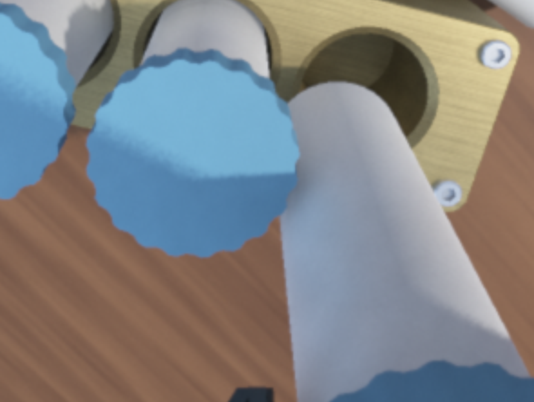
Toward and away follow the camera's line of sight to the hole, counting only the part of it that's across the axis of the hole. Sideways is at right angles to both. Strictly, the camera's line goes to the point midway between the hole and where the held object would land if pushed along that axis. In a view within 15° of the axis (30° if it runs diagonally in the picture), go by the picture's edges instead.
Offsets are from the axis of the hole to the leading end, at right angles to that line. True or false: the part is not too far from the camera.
False
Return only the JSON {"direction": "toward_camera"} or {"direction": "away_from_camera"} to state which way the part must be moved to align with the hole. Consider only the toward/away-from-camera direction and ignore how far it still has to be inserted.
{"direction": "toward_camera"}
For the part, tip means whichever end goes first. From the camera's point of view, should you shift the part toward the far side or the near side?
The near side
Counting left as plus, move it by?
-9.3 mm
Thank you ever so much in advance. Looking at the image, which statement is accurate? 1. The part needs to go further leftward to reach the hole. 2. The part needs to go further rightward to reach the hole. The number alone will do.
2
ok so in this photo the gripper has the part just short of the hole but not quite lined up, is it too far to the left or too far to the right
too far to the left
